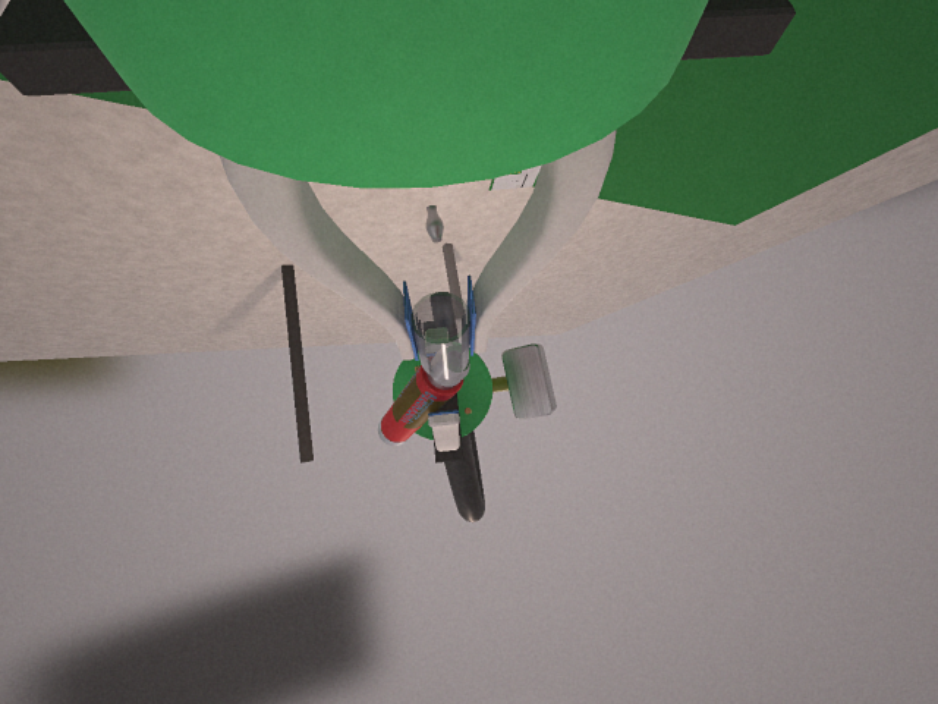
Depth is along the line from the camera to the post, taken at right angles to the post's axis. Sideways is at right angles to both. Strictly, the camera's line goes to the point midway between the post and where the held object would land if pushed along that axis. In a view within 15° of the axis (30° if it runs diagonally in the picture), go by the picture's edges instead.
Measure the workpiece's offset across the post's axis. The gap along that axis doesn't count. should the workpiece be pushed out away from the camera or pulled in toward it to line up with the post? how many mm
pushed out away from the camera, 8 mm

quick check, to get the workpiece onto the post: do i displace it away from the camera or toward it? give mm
away from the camera, 8 mm

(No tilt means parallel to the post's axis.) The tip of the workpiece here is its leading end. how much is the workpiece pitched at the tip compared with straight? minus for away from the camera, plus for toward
-15°

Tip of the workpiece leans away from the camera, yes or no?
Yes

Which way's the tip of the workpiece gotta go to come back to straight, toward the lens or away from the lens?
Toward

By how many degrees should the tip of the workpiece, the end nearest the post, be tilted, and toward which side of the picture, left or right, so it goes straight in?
16° to the left

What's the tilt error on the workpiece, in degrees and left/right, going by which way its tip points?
16° right

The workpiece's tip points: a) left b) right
b

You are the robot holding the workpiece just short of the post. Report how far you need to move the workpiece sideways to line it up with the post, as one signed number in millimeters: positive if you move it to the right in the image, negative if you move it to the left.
+4 mm
